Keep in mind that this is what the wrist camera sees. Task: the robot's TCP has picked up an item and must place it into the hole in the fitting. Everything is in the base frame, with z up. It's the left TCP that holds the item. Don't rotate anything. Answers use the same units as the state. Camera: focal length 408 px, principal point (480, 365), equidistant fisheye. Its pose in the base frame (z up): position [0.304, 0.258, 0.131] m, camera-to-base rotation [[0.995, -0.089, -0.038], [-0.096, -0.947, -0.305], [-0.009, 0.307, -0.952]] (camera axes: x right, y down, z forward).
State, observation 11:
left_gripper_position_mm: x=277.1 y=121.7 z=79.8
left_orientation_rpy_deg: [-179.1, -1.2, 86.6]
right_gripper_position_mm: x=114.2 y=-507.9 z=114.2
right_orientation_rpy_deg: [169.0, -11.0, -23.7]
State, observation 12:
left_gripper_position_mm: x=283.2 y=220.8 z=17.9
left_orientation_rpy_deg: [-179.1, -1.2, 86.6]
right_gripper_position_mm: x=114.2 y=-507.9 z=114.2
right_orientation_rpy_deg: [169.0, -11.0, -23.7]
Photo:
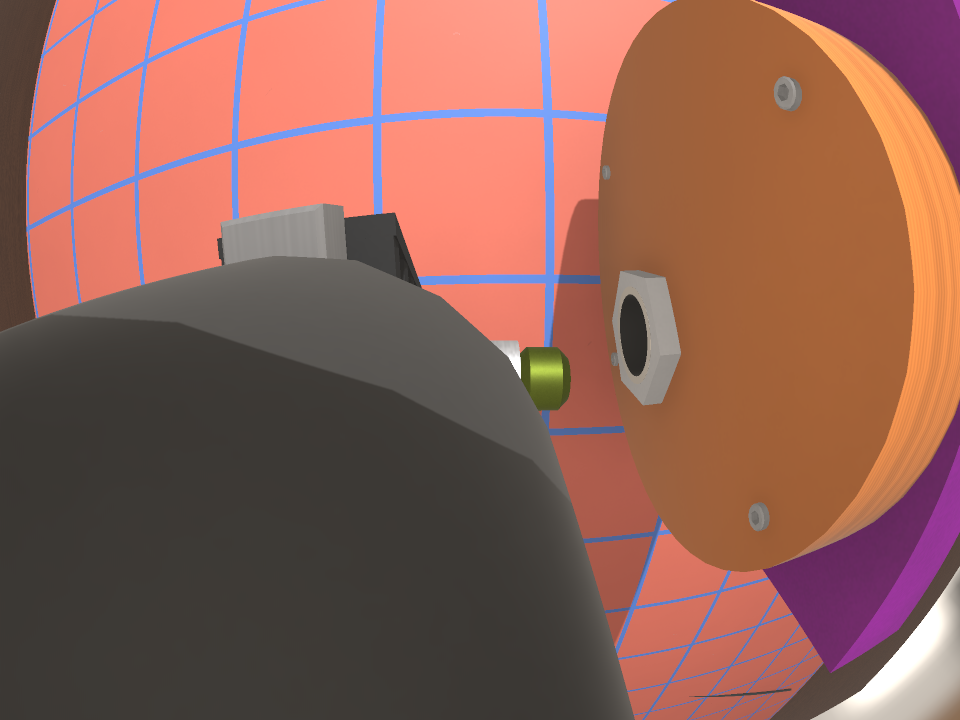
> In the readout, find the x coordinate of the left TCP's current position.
283.2 mm
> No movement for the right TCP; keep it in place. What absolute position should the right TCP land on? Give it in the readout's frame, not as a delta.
x=114.2 y=-507.9 z=114.2
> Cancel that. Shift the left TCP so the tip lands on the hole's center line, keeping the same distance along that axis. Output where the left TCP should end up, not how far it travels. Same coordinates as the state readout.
x=283.2 y=237.9 z=39.5
